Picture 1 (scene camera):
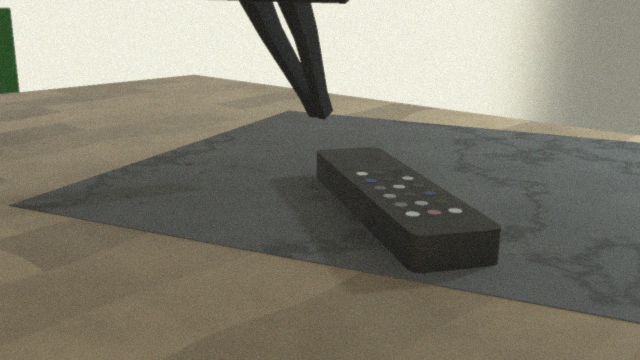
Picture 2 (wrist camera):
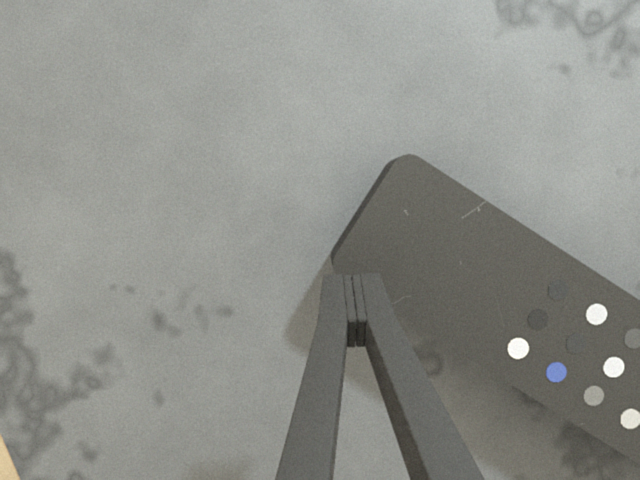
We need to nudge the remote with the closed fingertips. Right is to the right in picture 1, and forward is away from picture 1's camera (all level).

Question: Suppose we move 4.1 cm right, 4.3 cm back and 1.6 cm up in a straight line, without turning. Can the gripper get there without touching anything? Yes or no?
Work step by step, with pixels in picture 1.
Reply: Path of the gripper's tip: [321, 113] to [385, 101]
Height above the table: 4.6 cm to 6.2 cm
Nothing is in the way.
Answer: Yes
